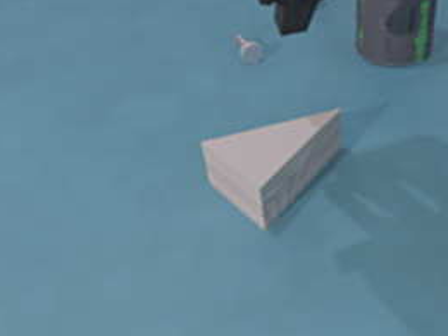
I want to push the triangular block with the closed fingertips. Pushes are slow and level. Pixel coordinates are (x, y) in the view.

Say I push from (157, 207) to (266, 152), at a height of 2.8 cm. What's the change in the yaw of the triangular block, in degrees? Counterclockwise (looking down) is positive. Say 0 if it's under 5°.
0
